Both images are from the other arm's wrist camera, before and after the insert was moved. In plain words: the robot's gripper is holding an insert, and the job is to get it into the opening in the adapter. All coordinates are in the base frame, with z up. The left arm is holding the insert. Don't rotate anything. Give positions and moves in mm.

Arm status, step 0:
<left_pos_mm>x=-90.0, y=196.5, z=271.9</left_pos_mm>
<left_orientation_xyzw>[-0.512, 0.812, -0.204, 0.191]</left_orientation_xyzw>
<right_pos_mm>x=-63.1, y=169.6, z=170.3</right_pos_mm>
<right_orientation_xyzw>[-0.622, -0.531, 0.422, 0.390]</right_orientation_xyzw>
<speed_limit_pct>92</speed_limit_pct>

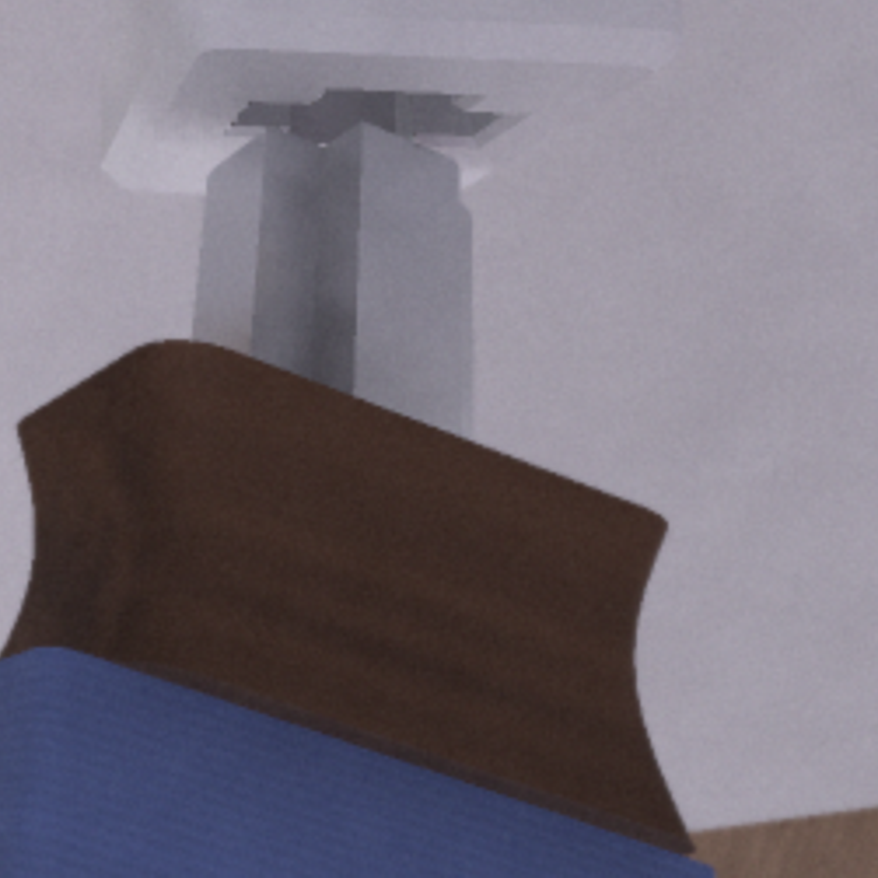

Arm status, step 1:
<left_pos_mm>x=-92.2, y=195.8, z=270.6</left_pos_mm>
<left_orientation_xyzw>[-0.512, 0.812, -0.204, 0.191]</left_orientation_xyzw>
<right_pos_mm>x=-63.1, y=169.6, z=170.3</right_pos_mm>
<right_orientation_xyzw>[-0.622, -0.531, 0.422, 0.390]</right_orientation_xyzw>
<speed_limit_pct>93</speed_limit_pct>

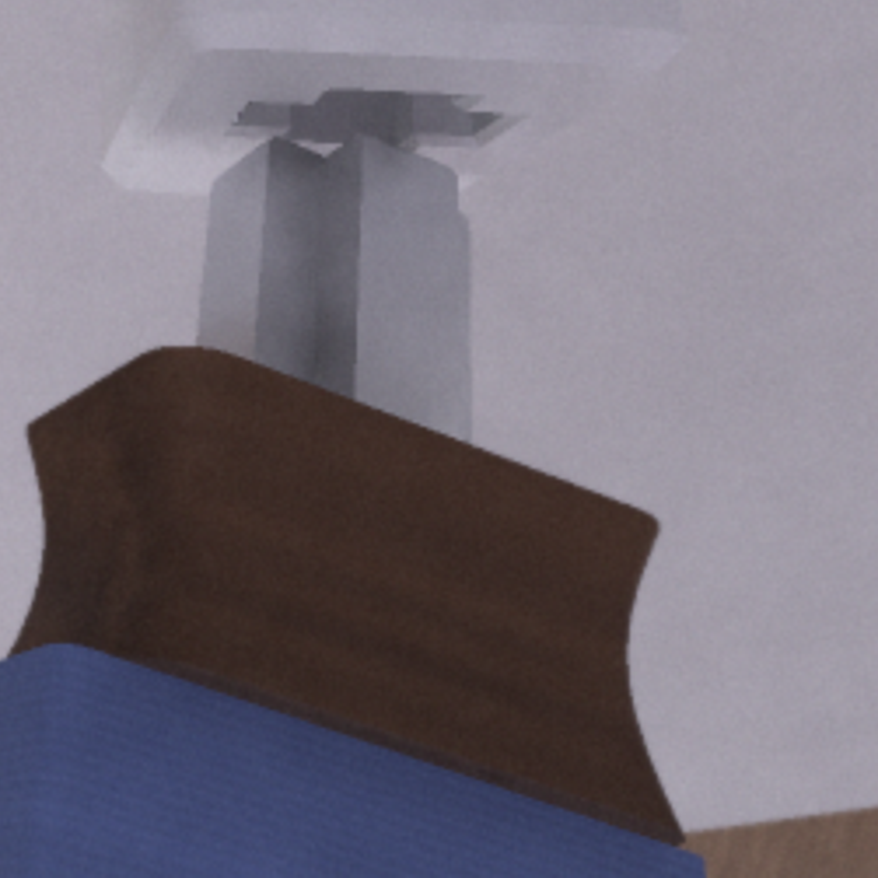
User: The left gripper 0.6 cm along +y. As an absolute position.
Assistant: x=-92.2, y=201.8, z=270.6
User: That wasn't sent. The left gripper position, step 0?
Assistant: x=-90.0, y=196.5, z=271.9
